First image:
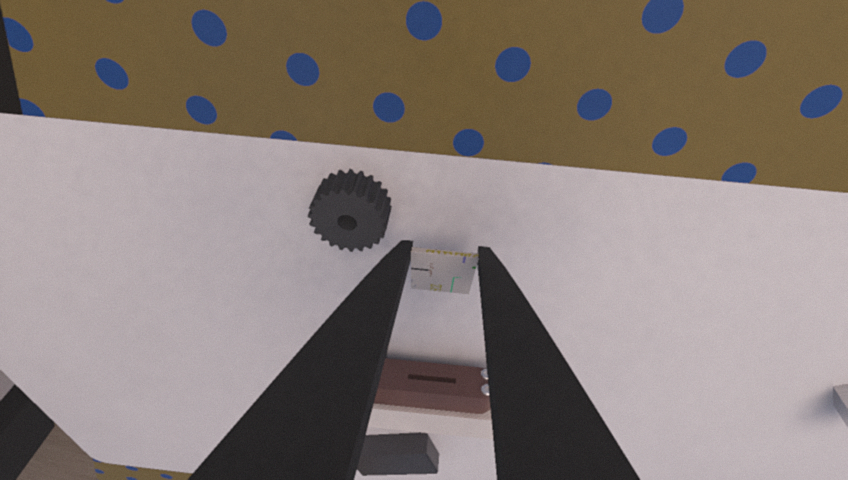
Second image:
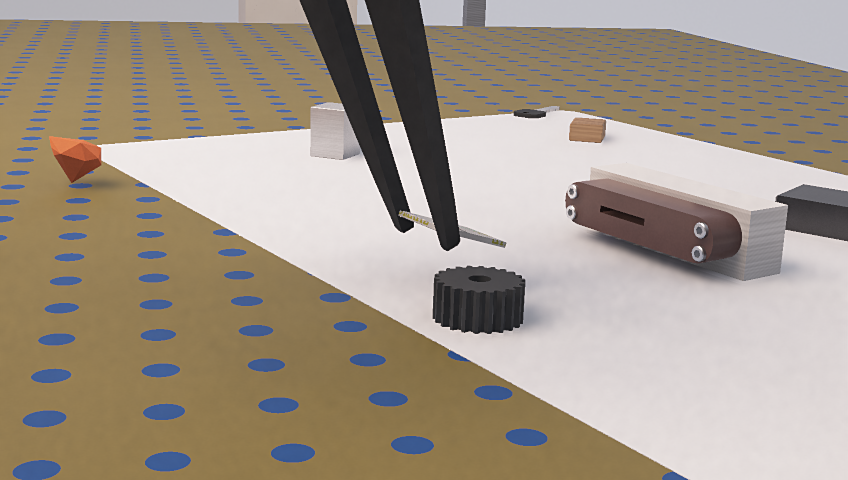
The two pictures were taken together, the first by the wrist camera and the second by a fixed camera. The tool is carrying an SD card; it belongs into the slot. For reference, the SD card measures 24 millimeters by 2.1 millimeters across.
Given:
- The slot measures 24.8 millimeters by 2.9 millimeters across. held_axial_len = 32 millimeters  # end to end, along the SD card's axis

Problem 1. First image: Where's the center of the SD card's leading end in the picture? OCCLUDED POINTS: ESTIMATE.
(440, 289)

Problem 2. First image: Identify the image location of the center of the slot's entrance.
(432, 378)

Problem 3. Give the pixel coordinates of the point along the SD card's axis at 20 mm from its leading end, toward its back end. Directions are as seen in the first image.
(443, 267)

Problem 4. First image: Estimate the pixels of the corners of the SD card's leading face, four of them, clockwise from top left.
(411, 284), (469, 289), (468, 294), (411, 288)

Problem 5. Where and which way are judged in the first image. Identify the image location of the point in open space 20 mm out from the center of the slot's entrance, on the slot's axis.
(433, 356)

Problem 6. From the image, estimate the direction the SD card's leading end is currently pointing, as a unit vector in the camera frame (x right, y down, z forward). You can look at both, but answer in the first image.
[-0.02, 0.50, 0.86]

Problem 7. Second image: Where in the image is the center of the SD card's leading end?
(486, 237)

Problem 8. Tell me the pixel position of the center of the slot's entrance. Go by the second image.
(621, 215)

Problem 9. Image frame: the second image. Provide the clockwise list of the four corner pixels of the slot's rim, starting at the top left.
(600, 205), (644, 218), (643, 226), (599, 212)

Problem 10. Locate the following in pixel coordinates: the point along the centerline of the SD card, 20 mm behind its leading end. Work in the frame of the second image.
(443, 226)

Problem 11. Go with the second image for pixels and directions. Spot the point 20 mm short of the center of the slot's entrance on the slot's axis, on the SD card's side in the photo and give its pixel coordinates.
(584, 221)

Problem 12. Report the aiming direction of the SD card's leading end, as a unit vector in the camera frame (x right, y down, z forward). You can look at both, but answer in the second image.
[0.78, 0.19, 0.60]

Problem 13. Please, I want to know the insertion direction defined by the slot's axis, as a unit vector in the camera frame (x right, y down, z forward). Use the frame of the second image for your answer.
[0.82, -0.12, 0.56]

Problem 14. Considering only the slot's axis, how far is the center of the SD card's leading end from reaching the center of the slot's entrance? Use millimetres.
67.3 mm

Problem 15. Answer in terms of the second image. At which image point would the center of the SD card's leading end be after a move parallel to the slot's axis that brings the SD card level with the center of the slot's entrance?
(620, 216)

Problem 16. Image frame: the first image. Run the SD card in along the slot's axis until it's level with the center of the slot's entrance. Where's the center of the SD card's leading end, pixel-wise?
(433, 377)

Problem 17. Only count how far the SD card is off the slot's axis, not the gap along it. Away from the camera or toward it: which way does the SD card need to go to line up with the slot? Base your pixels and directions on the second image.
toward

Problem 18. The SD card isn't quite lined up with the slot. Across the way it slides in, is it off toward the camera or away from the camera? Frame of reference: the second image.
away

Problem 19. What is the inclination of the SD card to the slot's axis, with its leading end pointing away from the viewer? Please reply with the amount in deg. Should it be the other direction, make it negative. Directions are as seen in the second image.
5

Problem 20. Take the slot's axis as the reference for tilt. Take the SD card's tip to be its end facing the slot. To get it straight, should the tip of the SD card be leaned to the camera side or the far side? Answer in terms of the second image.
Lean it 5° to the camera side.

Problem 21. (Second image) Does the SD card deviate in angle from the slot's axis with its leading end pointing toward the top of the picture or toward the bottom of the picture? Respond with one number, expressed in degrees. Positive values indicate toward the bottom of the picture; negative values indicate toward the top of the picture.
17

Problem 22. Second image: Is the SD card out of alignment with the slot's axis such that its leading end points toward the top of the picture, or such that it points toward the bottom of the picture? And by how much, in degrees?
17 degrees down

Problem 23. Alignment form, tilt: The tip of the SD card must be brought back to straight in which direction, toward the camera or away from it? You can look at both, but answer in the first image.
The tip must be brought back 18° toward the camera.

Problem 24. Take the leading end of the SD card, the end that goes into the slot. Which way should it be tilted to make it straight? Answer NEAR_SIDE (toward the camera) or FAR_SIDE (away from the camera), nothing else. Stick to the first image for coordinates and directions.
NEAR_SIDE
